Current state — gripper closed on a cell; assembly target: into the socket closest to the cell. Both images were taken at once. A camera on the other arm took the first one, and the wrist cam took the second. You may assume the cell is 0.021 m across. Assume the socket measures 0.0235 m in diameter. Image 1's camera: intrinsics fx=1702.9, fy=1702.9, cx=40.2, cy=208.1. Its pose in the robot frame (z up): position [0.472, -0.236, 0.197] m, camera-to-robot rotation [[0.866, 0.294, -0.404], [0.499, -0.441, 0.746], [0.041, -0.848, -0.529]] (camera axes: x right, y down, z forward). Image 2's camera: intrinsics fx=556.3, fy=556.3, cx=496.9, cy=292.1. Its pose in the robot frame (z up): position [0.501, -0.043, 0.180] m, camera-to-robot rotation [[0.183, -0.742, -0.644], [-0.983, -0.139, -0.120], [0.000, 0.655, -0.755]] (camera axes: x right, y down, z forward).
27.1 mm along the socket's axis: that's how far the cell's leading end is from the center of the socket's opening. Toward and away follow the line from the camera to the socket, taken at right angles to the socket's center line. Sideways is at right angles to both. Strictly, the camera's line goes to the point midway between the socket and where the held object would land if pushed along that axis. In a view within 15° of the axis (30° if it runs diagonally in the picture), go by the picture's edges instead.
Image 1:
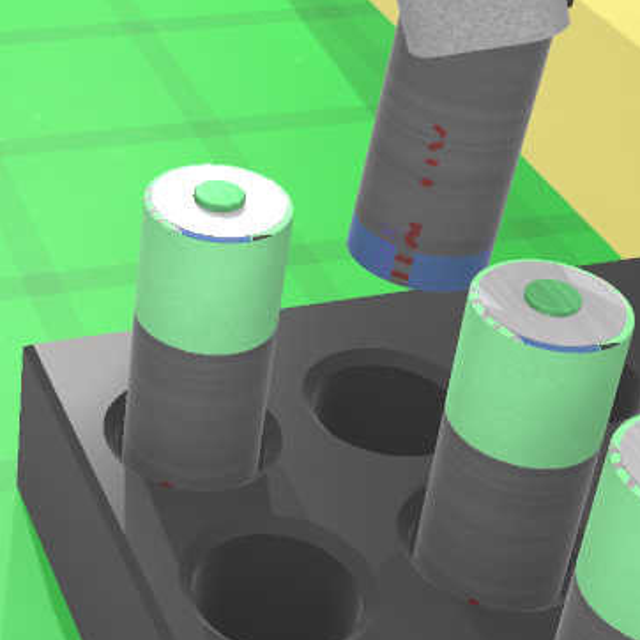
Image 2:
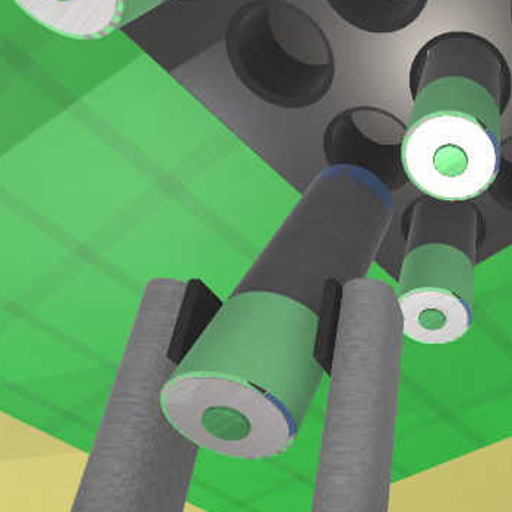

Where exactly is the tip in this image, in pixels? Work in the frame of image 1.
[415, 256]

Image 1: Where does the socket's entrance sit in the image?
[388, 399]

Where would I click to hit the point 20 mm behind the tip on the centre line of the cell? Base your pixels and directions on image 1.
[446, 138]

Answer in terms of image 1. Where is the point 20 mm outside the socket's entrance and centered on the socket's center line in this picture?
[408, 296]

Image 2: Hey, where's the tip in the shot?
[352, 201]

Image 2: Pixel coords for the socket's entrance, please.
[371, 152]

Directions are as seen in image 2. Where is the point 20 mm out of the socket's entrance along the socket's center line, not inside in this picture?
[358, 187]

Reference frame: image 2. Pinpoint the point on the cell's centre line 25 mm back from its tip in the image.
[321, 257]

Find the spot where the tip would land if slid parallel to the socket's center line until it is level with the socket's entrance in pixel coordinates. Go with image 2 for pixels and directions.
[370, 152]

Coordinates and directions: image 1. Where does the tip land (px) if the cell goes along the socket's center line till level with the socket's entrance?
[388, 399]

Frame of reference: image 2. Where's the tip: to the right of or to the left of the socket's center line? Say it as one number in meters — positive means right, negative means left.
-0.0001

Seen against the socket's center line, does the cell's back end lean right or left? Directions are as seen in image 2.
Left

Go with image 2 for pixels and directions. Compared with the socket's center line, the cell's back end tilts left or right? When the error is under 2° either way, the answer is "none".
Left

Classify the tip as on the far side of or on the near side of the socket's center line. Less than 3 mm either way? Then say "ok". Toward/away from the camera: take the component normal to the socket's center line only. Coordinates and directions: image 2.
ok
